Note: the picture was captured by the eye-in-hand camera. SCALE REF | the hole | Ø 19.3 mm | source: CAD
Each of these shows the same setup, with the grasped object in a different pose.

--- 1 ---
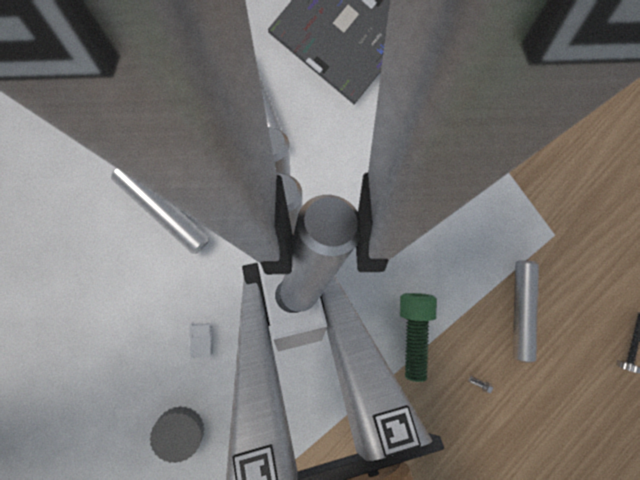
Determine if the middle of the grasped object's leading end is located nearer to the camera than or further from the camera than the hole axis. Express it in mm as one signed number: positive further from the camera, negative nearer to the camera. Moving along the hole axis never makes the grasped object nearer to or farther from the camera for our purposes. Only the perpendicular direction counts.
-1.1
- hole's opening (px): (293, 294)
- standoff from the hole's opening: 5.8 mm

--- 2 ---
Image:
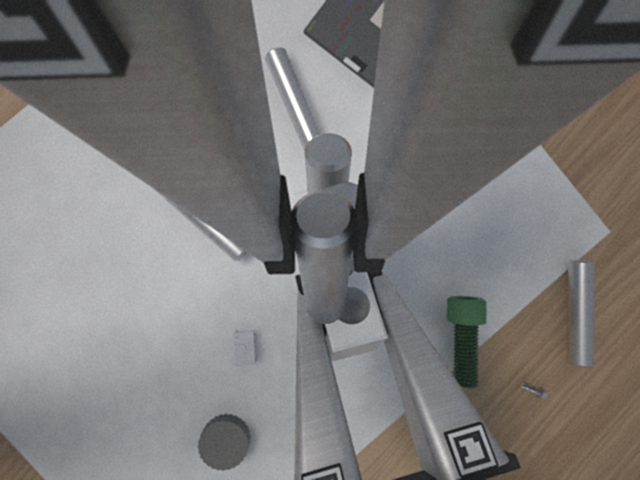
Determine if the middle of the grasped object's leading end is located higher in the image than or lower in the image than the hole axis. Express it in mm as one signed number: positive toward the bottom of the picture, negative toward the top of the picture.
0.6
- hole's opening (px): (351, 305)
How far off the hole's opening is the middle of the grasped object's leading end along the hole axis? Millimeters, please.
Hard to tell when looking along the axis: roughly 0 to 16 mm. A side view would help.

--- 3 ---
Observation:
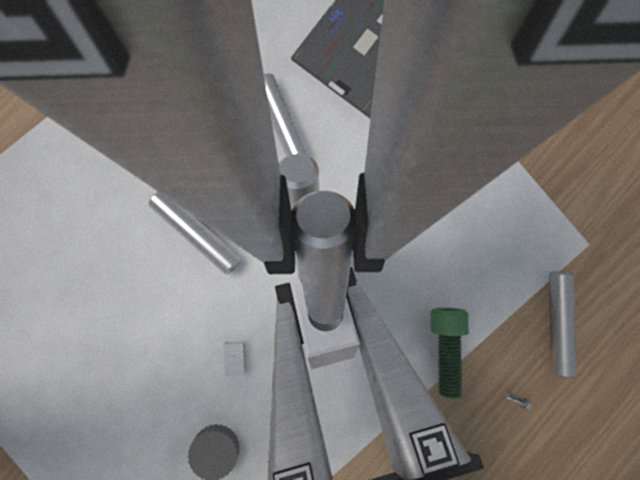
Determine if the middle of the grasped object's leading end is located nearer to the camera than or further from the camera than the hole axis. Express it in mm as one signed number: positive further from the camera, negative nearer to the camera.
0.0
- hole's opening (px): (325, 313)
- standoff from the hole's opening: 13.5 mm

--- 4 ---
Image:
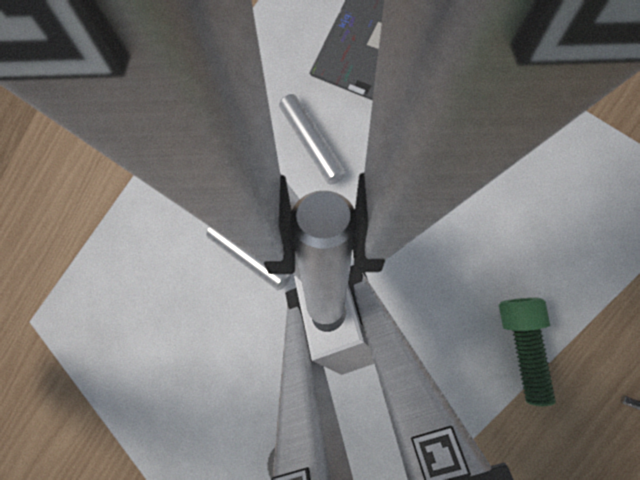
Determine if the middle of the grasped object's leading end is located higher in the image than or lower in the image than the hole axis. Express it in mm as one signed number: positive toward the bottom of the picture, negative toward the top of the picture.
-1.3
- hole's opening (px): (328, 313)
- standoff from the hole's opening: 7.8 mm

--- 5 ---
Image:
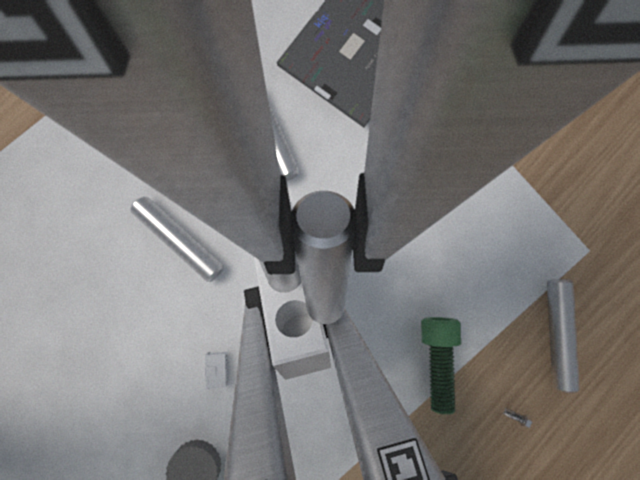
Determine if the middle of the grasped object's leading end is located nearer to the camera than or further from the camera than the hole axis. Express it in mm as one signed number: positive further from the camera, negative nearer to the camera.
1.5
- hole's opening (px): (294, 318)
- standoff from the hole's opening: 2.7 mm

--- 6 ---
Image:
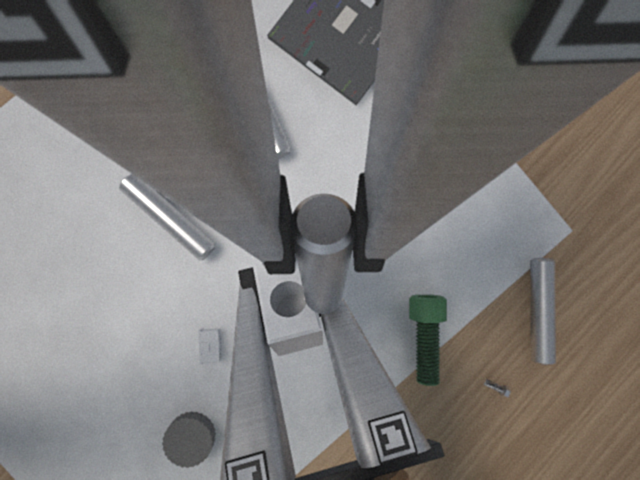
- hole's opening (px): (288, 298)
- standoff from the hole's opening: 3.9 mm

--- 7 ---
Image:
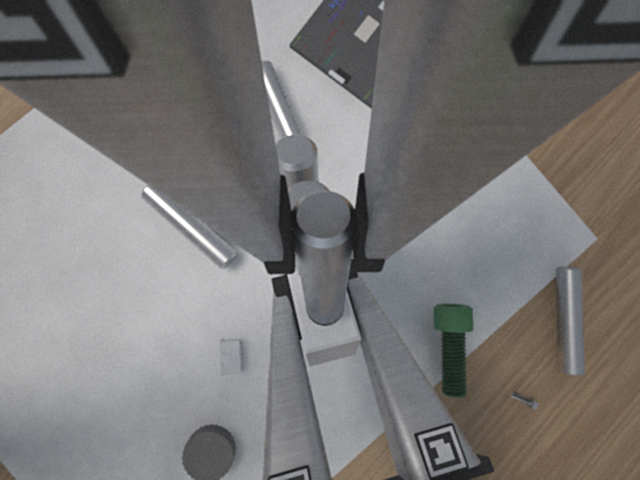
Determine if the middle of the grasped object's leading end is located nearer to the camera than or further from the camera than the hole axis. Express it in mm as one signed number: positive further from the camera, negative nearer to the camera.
0.0
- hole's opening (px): (325, 306)
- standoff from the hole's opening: 1.1 mm

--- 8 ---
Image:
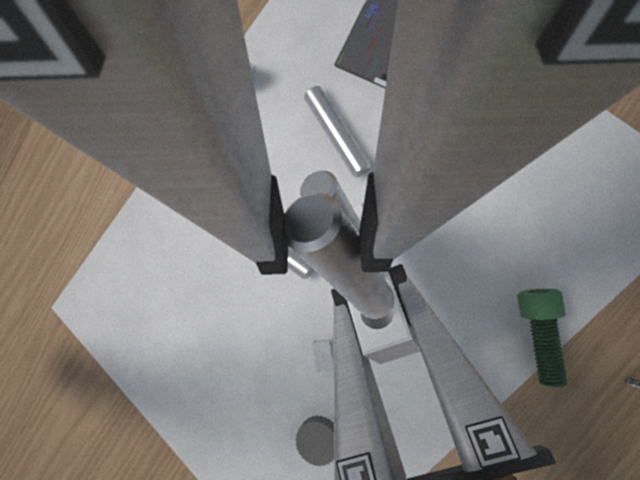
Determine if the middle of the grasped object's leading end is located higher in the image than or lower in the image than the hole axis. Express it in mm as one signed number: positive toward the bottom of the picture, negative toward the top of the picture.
0.8
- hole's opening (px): (377, 311)
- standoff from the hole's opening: 26.3 mm
